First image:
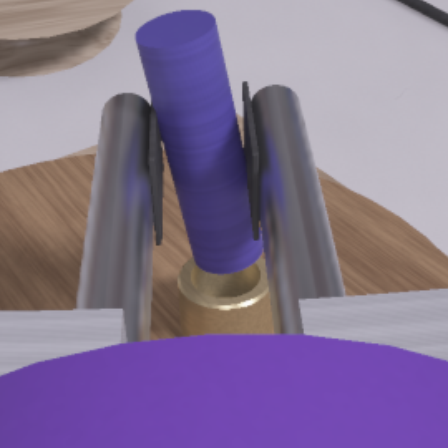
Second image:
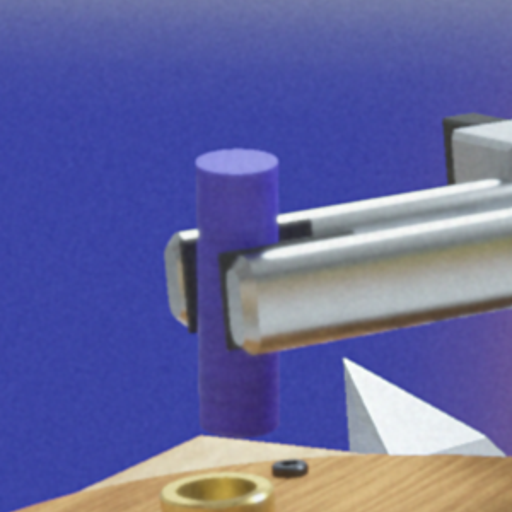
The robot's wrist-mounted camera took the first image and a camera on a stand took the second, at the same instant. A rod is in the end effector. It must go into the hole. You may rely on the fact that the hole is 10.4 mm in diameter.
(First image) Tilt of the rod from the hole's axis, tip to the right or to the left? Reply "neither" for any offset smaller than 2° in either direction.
right
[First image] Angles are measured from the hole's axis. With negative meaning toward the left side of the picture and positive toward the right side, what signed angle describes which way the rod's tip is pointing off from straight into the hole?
+8.9°
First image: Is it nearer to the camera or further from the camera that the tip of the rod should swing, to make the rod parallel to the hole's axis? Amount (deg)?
nearer, 1.2°
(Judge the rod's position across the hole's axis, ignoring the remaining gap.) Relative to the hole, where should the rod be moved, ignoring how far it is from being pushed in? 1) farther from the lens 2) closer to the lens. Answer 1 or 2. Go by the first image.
1
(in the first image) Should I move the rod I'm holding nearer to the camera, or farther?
I should move it farther.
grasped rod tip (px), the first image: x=228, y=250
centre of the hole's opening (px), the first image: x=225, y=275
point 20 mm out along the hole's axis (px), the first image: x=221, y=161
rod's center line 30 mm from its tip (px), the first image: x=183, y=62
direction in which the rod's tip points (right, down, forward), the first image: [0.23, 0.85, 0.48]
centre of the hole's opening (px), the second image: x=216, y=488
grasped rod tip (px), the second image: x=239, y=422
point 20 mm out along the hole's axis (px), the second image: x=201, y=335
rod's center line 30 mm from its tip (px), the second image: x=237, y=198
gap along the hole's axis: 7.8 mm
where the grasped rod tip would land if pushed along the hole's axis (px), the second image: x=244, y=481
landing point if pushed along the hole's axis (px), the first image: x=229, y=293
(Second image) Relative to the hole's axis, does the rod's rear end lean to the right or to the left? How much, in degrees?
right, 4.3°
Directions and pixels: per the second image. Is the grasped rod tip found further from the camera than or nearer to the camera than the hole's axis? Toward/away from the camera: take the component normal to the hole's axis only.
further
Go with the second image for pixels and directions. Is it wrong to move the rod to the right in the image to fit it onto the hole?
Yes
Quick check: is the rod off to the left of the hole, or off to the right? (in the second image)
It's off to the right.
